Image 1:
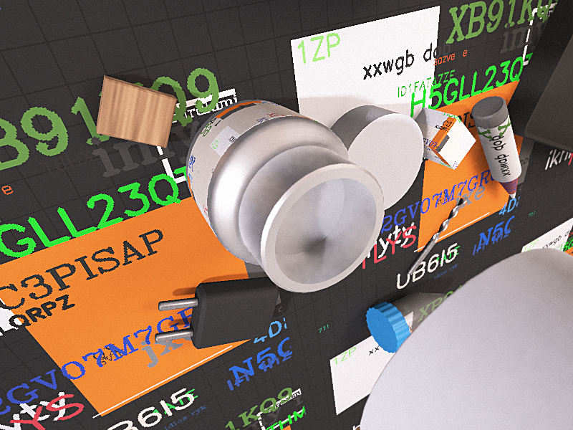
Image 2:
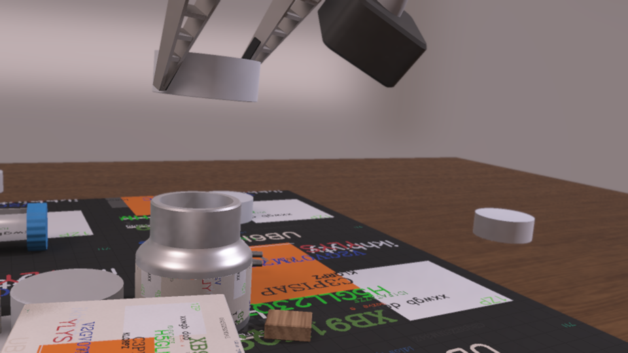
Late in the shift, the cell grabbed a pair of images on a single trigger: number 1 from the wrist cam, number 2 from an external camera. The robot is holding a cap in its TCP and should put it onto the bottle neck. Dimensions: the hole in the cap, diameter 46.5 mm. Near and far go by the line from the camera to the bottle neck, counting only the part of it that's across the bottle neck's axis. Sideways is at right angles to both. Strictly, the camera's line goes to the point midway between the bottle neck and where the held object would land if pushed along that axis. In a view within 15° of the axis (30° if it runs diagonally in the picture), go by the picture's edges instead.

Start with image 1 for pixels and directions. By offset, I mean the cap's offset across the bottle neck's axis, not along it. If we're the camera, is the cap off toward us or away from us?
toward us

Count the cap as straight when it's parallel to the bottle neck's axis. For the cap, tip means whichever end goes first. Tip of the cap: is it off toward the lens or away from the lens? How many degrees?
Away from the lens, 2°

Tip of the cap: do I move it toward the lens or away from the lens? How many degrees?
Toward the lens, 2°

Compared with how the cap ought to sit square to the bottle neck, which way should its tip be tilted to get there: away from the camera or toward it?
Toward it

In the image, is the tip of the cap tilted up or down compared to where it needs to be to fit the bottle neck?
up
